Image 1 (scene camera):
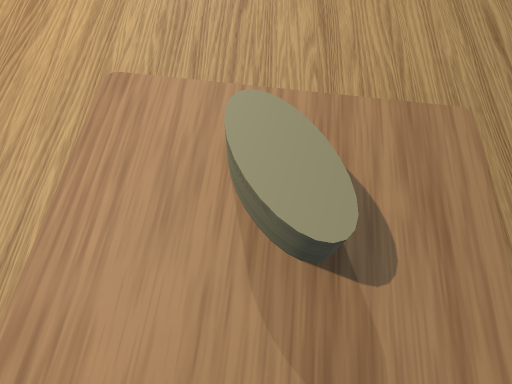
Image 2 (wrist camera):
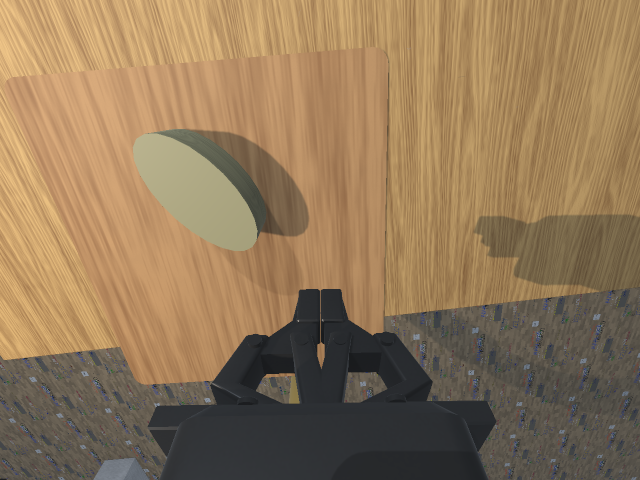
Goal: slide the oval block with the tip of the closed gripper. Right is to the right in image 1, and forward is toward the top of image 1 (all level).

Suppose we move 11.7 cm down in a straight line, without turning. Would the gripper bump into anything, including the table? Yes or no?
No
